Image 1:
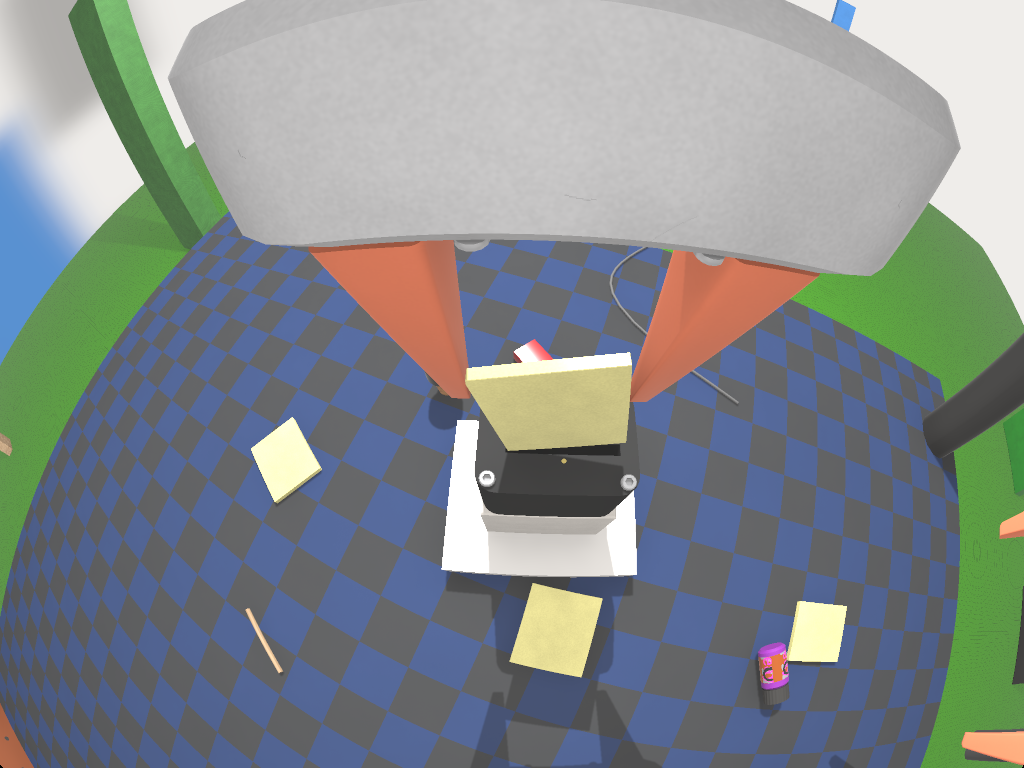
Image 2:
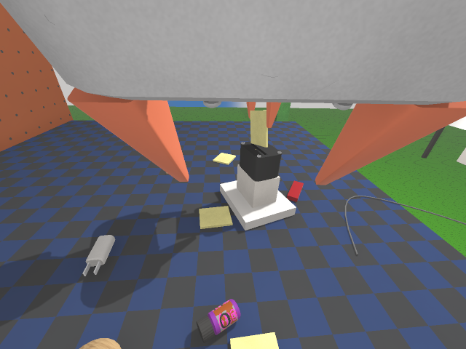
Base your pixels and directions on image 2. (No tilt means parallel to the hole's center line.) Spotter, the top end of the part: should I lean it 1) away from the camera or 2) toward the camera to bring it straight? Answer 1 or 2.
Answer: 2
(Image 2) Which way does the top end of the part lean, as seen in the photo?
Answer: Left
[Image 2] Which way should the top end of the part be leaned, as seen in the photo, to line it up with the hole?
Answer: Right
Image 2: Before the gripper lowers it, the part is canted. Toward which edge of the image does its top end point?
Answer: Left
